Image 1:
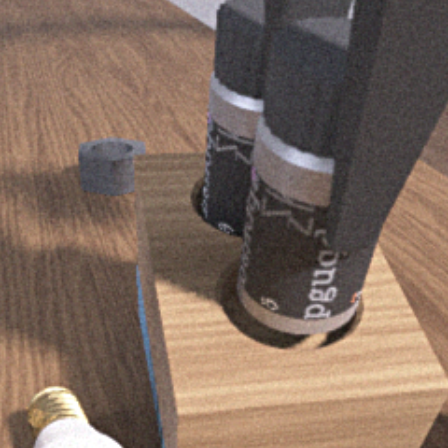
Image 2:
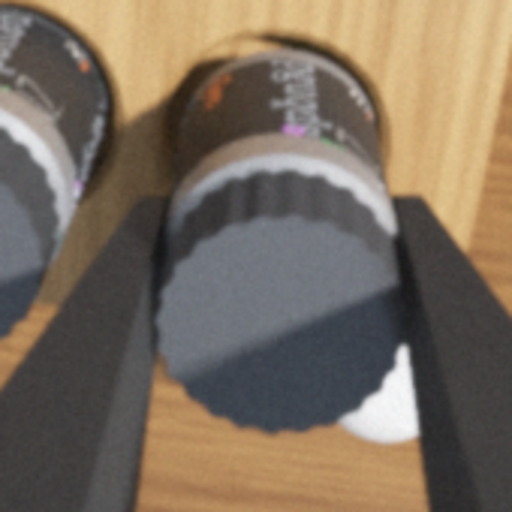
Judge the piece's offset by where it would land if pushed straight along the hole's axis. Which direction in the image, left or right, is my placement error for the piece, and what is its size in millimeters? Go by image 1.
Right, 1.5 mm
